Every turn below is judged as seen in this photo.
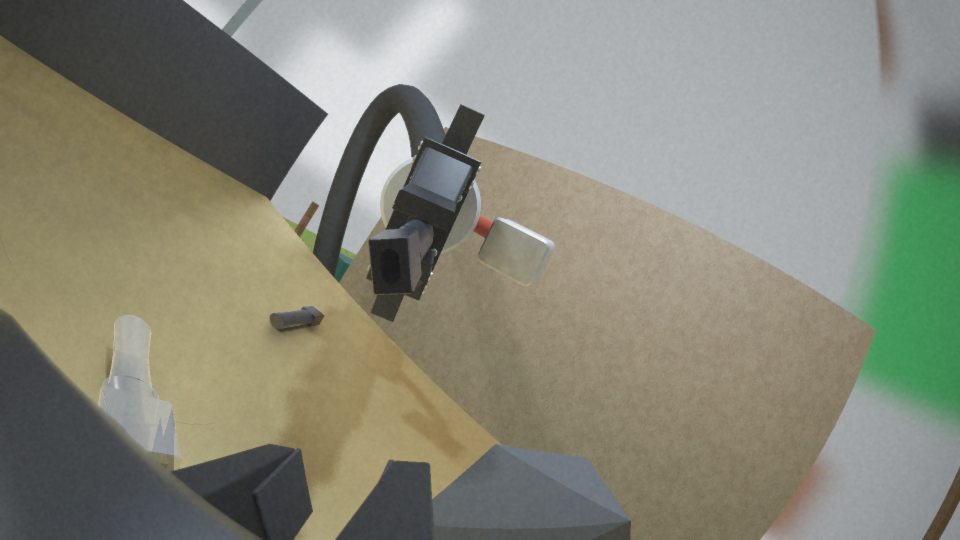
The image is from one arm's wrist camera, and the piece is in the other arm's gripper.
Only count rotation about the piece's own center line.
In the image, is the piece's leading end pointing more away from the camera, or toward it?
Toward
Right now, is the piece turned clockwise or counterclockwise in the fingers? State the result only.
Counterclockwise
